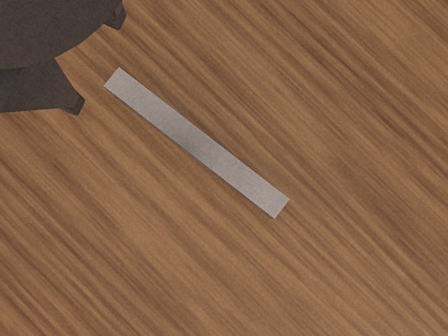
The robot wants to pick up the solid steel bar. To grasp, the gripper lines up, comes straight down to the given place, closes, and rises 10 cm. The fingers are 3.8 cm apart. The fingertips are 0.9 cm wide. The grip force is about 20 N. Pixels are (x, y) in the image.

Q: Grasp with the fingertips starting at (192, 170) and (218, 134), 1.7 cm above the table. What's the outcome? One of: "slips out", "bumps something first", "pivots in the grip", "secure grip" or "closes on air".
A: secure grip
